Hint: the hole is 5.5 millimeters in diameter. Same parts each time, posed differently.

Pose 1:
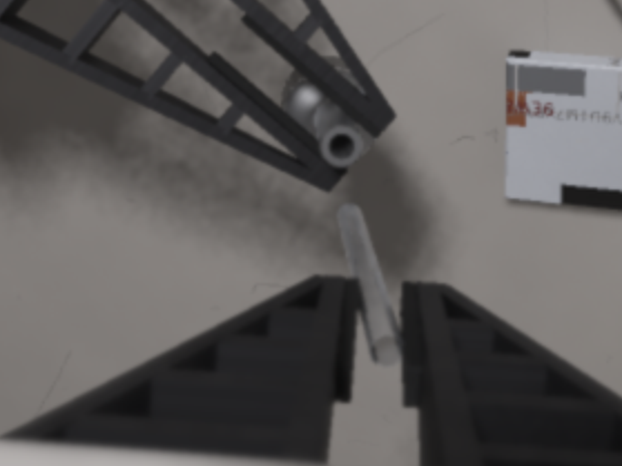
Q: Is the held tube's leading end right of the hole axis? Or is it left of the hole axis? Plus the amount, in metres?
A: 0.000 m
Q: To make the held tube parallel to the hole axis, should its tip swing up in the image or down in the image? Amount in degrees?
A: 0°
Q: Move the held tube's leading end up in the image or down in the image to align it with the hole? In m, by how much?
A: up, 0.009 m
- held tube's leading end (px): [349, 215]
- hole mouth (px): [341, 146]
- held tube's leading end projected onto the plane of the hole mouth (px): [341, 187]
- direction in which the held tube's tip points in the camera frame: [-0.06, -0.28, 0.96]

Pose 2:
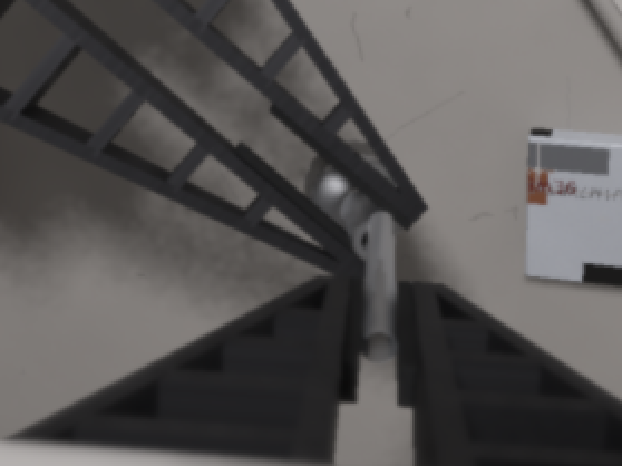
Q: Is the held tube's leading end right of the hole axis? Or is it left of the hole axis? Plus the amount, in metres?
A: 0.000 m
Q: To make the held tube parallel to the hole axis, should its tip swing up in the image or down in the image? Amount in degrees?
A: 0°
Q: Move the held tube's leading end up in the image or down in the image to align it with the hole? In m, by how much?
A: down, 0.006 m
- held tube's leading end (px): [381, 223]
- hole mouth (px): [374, 241]
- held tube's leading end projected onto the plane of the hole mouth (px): [374, 210]
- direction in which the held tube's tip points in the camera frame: [0.04, -0.26, 0.97]

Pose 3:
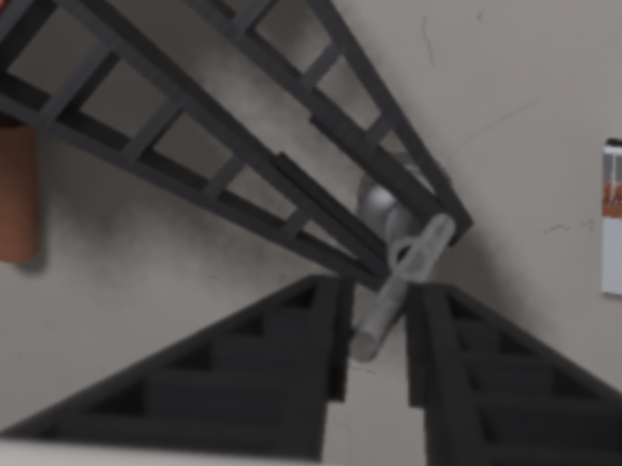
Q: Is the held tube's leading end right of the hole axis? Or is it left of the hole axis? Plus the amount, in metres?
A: right, 0.006 m
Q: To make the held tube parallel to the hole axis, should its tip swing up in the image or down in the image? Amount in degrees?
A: 0°
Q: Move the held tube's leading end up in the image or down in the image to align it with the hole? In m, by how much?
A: down, 0.007 m
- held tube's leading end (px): [442, 226]
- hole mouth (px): [410, 259]
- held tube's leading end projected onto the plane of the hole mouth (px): [441, 224]
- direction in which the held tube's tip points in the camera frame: [0.22, -0.25, 0.94]

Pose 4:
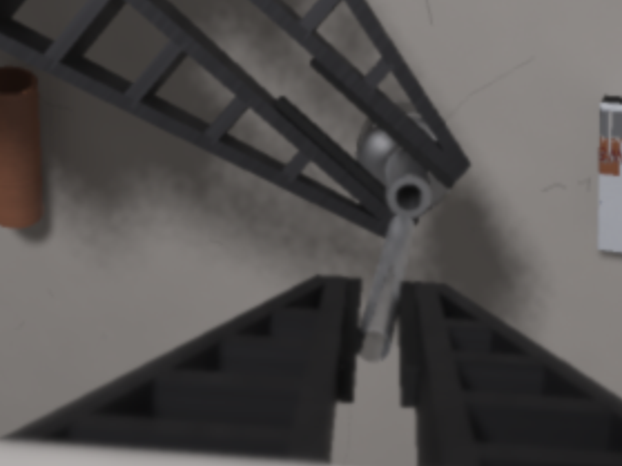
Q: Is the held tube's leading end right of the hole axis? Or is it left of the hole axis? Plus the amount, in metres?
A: left, 0.001 m
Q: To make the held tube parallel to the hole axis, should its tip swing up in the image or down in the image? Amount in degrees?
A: up, 1°
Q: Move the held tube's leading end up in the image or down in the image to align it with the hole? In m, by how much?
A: up, 0.004 m
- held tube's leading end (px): [402, 226]
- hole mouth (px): [409, 197]
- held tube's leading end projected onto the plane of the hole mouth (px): [401, 217]
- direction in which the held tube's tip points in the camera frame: [0.10, -0.25, 0.96]

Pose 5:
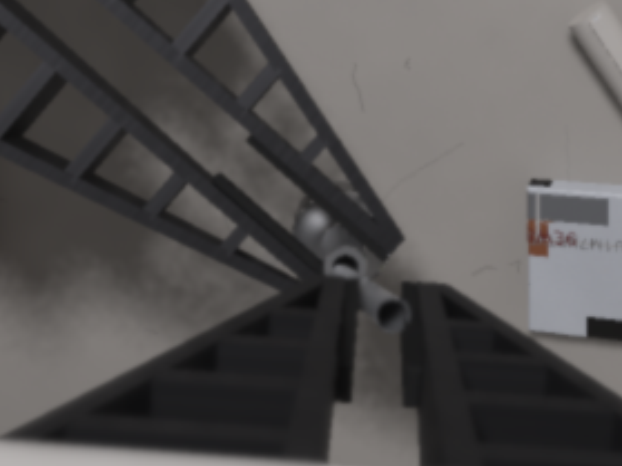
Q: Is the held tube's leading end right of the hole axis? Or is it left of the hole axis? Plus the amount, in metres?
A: left, 0.001 m
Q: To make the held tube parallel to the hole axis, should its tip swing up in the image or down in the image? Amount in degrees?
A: up, 6°
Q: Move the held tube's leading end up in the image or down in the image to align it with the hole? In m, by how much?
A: 0.000 m
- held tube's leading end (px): [341, 277]
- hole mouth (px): [345, 267]
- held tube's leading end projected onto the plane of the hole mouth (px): [339, 267]
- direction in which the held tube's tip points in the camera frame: [-0.09, -0.06, 0.99]

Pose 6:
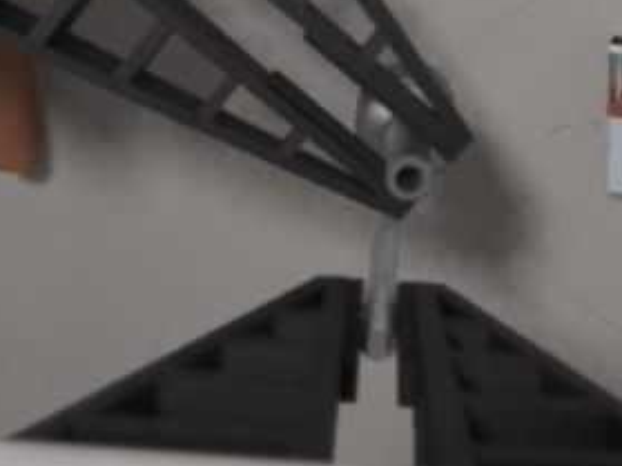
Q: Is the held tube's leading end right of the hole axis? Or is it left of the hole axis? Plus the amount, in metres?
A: left, 0.005 m
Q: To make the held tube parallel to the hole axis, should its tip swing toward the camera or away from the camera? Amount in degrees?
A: toward, 7°
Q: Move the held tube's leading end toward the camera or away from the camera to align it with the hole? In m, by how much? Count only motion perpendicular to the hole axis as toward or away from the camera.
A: toward, 0.009 m
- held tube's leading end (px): [385, 227]
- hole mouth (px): [409, 179]
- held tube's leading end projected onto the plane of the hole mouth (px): [385, 223]
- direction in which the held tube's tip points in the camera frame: [0.05, -0.24, 0.97]

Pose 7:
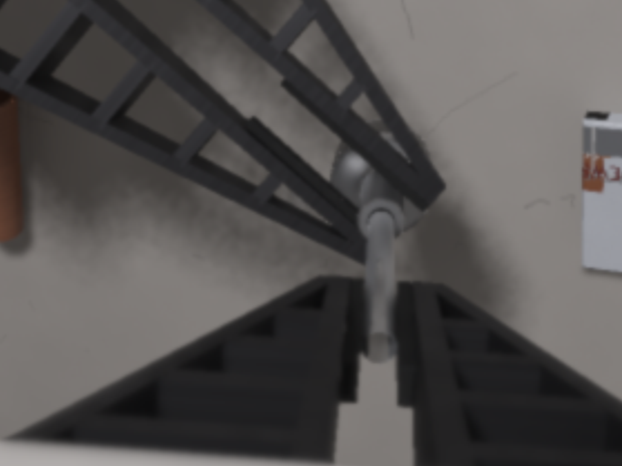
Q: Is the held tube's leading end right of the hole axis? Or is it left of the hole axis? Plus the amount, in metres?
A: 0.000 m
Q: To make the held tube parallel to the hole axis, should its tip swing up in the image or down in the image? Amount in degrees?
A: 0°
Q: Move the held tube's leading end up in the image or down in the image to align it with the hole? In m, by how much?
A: 0.000 m
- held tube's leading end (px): [381, 223]
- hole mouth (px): [381, 221]
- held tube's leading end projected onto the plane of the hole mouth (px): [381, 221]
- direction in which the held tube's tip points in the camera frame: [0.04, -0.26, 0.97]
